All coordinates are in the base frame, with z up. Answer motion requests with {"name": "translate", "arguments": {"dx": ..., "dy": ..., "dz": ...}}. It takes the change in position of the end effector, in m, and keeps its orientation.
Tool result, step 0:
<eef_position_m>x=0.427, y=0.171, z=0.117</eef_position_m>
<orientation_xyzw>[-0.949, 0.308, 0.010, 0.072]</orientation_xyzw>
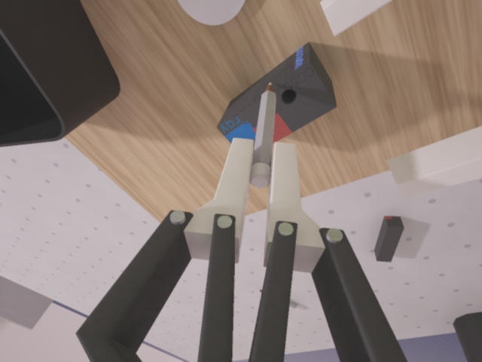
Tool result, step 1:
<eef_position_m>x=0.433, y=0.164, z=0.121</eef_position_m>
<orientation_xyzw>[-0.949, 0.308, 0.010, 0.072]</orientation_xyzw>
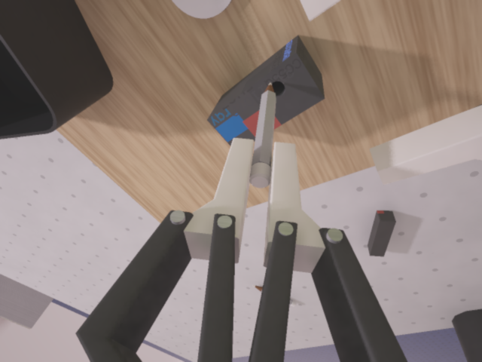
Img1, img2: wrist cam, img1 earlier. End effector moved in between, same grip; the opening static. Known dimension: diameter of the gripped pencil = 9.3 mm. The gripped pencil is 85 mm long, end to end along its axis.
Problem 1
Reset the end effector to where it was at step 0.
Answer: {"name": "translate", "arguments": {"dx": -0.006, "dy": 0.007, "dz": -0.004}}
